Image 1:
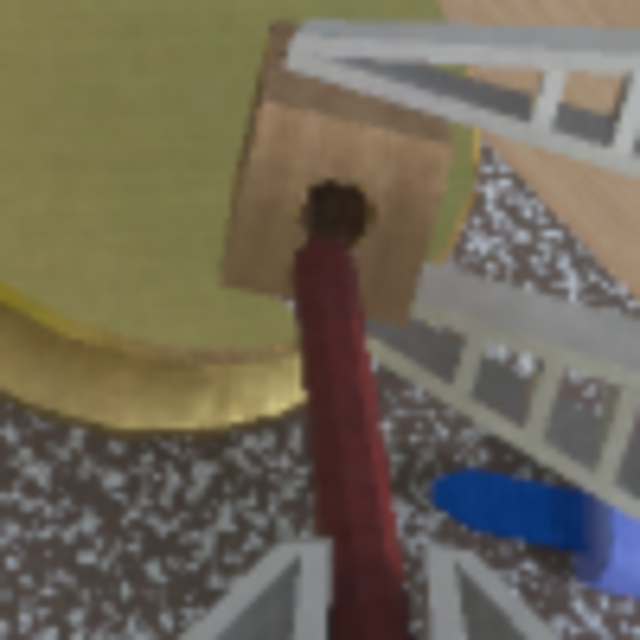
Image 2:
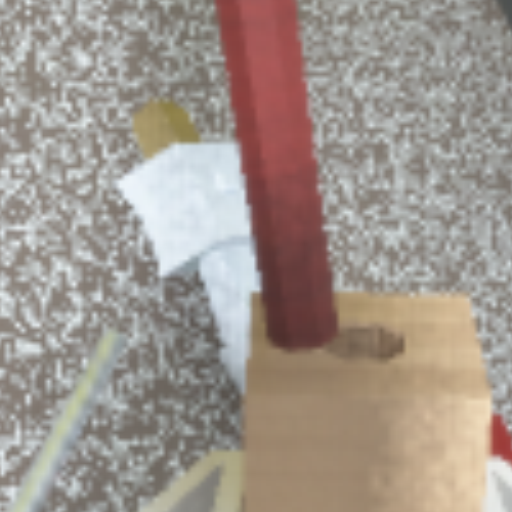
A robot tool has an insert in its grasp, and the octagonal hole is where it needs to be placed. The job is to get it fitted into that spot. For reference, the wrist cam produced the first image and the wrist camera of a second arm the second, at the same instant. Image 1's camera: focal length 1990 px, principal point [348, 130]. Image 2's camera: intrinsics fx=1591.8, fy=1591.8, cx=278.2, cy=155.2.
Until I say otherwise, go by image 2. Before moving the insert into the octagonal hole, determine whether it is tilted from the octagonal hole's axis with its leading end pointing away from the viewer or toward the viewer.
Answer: Away

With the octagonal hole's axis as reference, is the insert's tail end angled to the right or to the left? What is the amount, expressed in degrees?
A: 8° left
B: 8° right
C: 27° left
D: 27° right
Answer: A

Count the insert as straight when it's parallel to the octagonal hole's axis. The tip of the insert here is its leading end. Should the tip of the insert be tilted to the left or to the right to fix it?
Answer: The tip should be tilted to the left.

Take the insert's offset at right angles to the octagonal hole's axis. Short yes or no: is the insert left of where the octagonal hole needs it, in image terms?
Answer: Yes
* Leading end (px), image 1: [323, 266]
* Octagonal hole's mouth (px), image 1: [336, 216]
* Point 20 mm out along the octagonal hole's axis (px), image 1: [337, 275]
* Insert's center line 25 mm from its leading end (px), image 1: [338, 385]
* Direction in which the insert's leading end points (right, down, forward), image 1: [-0.07, -0.40, 0.91]
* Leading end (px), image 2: [302, 331]
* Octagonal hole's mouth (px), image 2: [363, 340]
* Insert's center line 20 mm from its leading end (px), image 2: [274, 134]
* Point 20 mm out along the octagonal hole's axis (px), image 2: [371, 135]
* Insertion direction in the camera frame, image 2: [-0.02, 0.94, 0.33]
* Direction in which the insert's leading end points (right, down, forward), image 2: [0.13, 0.90, 0.42]
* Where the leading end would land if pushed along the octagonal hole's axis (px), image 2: [302, 339]
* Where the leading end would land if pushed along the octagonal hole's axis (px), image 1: [323, 263]

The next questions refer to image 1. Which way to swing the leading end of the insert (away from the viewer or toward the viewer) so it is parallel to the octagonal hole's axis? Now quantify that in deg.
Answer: 9° away

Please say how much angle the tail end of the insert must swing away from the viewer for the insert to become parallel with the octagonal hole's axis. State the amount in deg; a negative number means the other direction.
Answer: -9
